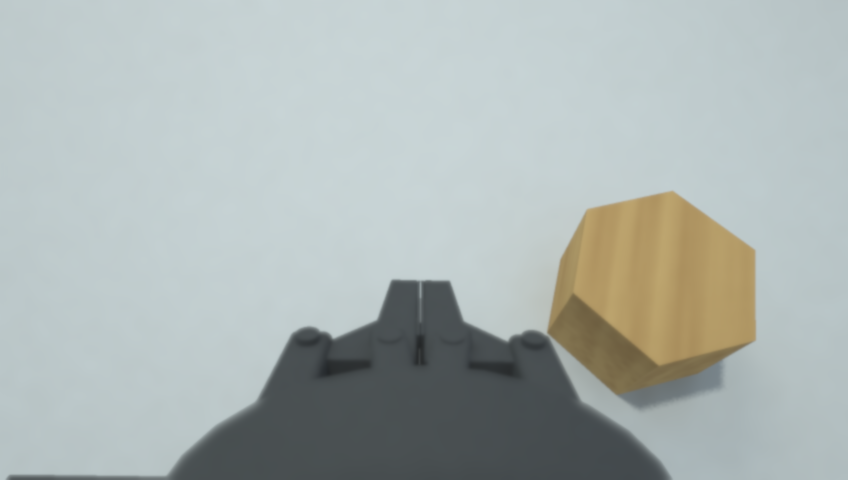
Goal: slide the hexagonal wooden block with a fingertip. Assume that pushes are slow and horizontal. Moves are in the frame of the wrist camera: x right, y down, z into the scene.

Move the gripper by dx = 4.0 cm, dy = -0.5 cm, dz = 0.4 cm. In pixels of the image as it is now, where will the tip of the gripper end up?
[584, 281]

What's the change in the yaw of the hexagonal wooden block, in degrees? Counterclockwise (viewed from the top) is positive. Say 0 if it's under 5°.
0

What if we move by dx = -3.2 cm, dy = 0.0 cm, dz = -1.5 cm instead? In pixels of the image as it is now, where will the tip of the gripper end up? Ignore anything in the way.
[269, 312]

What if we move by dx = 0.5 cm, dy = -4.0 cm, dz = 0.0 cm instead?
[442, 138]
